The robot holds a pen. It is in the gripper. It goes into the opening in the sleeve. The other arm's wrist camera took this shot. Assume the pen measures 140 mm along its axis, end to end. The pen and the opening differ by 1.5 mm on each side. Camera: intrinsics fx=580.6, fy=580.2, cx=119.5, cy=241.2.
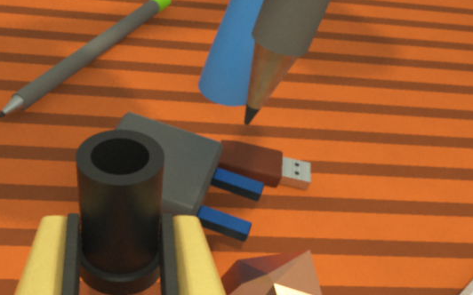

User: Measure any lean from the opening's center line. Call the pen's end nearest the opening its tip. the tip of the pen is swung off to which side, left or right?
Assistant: left
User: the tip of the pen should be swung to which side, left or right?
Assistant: right
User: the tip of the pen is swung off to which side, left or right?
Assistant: left
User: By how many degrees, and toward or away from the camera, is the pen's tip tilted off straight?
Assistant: 3 degrees, toward the camera.
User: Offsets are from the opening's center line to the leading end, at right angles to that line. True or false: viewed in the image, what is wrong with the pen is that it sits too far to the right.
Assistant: True
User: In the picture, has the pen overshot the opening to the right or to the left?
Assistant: It has overshot to the right.
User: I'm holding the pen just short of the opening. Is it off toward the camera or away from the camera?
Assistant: It's off toward the camera.
